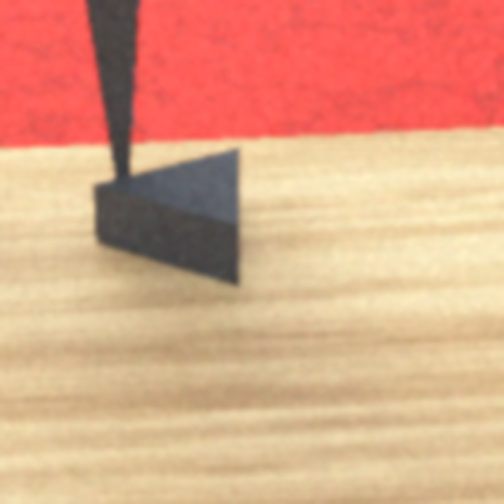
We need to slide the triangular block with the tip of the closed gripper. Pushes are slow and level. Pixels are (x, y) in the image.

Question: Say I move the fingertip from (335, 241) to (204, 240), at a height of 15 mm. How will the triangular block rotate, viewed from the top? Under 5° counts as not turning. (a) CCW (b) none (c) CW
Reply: c
